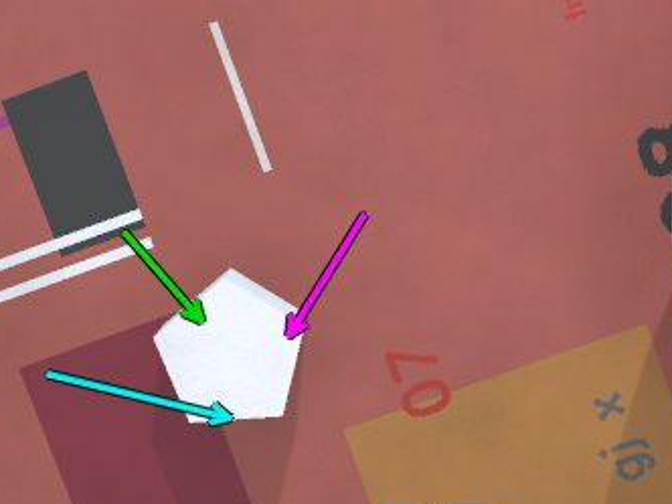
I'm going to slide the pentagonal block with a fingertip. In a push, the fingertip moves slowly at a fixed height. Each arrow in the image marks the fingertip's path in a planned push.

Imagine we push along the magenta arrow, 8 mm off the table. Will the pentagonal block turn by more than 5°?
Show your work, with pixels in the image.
The push goes from (363, 215) to (289, 334).
In the image, it goes mostly down.
The center of mass is at (233, 349).
The push's line passes right of the center of mass.
Pushing down, right of the center of mass, turns it clockwise.
Answer: Yes.
